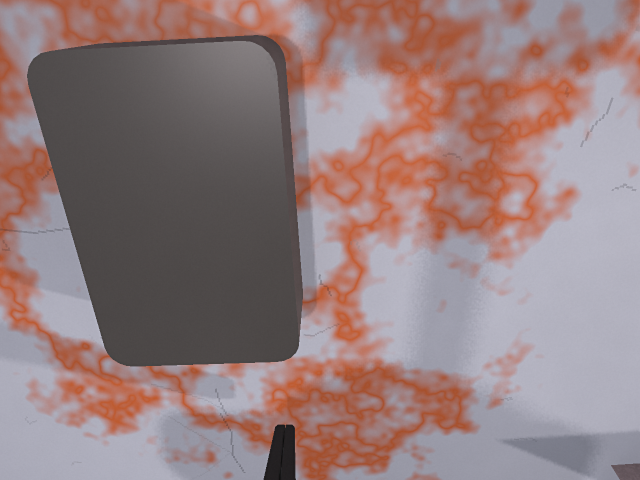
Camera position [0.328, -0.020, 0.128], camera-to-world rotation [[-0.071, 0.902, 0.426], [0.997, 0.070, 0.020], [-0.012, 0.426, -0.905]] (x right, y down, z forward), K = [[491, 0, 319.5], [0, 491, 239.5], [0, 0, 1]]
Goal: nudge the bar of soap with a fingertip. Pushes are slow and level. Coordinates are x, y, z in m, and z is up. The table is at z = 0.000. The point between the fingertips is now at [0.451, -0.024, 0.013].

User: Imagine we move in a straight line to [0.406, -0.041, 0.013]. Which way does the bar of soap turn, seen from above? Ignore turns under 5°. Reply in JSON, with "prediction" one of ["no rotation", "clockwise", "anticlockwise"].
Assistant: {"prediction": "no rotation"}

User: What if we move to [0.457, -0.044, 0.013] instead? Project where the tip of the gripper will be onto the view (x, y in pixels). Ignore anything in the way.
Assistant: [219, 442]

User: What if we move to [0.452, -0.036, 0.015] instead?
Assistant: [244, 438]

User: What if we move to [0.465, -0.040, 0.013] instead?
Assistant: [234, 461]
